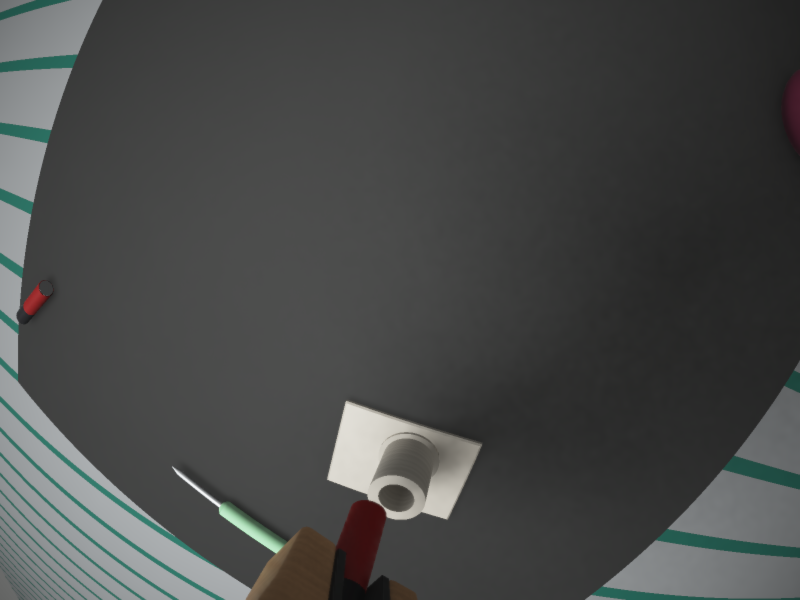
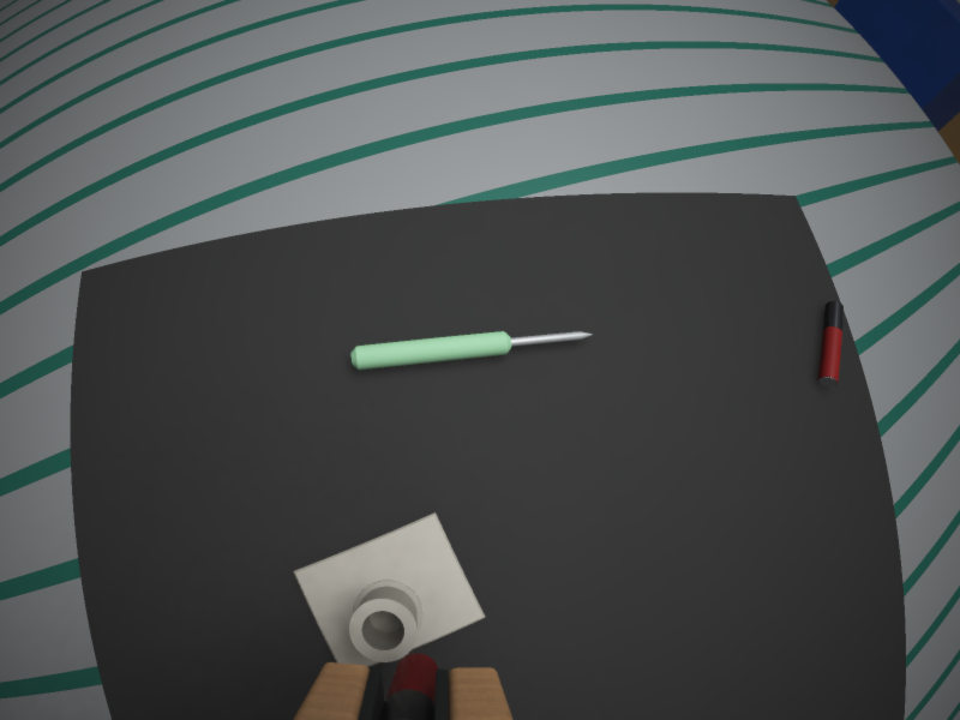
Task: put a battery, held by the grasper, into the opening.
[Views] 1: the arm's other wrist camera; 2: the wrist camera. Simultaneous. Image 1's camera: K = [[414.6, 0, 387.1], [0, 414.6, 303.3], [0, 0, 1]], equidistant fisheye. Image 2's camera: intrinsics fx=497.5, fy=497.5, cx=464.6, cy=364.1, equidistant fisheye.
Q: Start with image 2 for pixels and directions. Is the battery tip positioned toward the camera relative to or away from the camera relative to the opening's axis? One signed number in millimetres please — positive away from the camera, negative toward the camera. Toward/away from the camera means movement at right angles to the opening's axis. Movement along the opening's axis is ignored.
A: 4.6
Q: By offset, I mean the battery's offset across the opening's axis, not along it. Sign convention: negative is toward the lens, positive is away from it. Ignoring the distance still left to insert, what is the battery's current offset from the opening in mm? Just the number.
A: 4.6
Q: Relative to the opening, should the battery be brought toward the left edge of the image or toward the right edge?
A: It should be brought toward the left edge.
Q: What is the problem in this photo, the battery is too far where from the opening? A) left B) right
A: B
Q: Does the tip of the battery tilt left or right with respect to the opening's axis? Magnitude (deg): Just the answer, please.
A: right, 4°
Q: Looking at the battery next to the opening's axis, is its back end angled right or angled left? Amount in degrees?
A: left, 4°
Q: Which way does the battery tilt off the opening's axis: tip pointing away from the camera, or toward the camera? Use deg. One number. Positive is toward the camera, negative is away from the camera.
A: 0
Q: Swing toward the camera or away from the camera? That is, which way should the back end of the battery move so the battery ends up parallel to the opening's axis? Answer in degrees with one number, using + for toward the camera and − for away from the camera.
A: 0
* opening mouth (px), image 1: (396, 498)
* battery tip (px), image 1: (368, 512)
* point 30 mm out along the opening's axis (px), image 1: (374, 562)
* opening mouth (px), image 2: (383, 630)
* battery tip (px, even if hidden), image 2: (417, 671)
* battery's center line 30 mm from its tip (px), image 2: (409, 715)
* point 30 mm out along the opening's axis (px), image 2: (375, 660)
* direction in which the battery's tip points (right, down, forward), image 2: [-0.03, 0.30, 0.95]
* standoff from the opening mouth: 20.5 mm
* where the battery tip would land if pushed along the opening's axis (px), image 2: (417, 650)
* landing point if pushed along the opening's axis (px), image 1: (384, 472)
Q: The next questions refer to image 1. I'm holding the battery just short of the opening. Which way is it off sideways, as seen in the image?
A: Left.
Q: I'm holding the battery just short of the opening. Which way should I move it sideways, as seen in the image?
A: Right.
